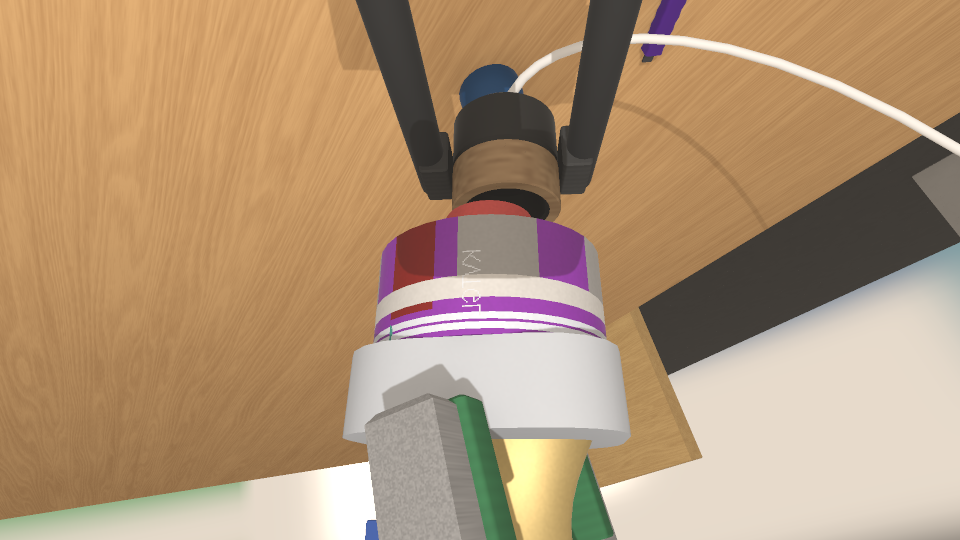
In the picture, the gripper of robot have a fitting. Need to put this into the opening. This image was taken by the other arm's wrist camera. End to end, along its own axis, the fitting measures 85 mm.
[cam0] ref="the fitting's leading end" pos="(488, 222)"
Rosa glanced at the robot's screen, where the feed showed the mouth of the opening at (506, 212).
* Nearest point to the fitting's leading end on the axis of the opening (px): (507, 248)
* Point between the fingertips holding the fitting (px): (505, 430)
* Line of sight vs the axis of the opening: 60 degrees
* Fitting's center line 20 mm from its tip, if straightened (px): (489, 298)
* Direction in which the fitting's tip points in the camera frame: [0.00, -0.92, 0.40]
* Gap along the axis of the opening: 11.4 mm
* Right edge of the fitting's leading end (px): (531, 221)
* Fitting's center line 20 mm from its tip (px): (489, 298)

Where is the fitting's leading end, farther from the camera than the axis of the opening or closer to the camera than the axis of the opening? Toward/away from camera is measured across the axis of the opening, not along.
Closer

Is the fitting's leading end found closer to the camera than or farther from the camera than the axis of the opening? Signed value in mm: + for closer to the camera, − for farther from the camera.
+14.5
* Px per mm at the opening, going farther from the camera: 1.8
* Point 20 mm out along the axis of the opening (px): (507, 277)
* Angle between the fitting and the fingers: 15 degrees
